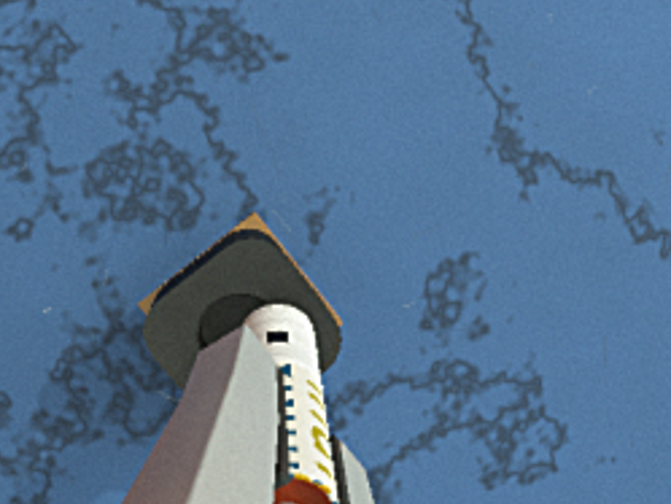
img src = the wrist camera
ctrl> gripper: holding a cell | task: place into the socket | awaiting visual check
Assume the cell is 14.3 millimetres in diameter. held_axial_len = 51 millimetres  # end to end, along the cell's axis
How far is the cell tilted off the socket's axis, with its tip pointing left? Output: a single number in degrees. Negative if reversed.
-3
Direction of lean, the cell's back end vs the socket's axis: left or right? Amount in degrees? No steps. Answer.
left, 3°
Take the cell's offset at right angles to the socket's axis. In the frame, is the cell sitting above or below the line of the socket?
Above
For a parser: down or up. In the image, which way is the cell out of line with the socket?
up
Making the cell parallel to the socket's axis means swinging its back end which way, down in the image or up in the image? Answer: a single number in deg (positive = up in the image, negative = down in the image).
15
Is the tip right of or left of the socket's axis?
right
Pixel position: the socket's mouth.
(240, 337)
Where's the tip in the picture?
(276, 336)
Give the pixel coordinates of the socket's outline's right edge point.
(281, 337)
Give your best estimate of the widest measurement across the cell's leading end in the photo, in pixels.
74 px
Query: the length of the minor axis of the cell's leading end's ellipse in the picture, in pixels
64 px
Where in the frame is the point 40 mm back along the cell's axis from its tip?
(282, 468)
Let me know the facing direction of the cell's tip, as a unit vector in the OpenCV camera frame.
[0.03, -0.26, 0.96]
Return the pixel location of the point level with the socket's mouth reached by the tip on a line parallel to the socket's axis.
(274, 330)
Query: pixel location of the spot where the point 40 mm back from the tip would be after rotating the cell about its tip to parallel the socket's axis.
(297, 406)
